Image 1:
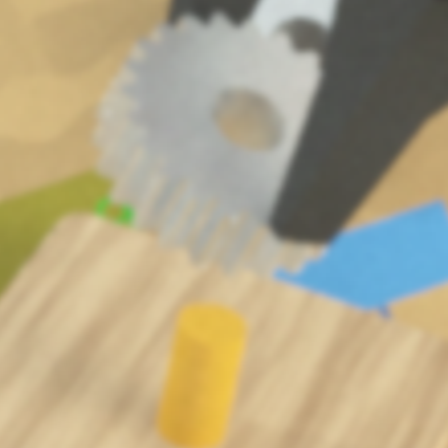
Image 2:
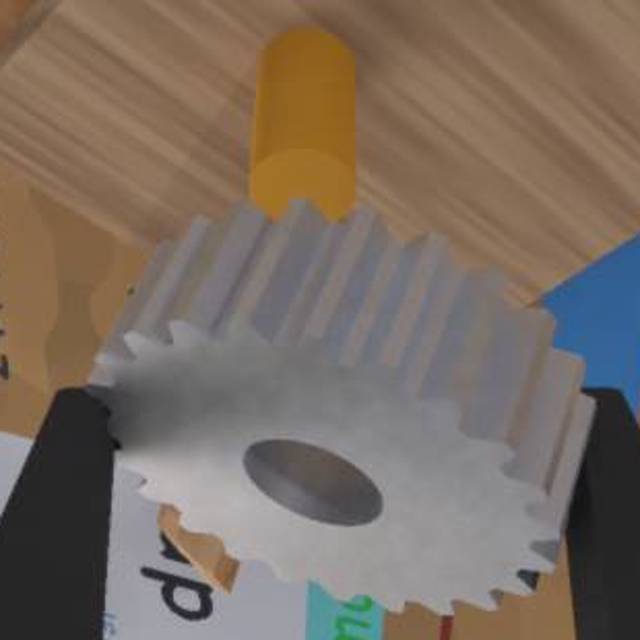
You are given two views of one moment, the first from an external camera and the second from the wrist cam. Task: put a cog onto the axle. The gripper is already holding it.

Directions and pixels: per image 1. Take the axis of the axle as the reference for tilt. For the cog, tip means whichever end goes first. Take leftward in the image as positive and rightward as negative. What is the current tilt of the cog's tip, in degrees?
14°
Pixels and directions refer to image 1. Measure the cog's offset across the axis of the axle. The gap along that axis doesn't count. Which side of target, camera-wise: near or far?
Far.
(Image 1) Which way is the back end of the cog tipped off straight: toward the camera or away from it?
The back end is tipped toward the camera.
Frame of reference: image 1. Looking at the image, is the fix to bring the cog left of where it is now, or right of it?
The fix is to bring it right.
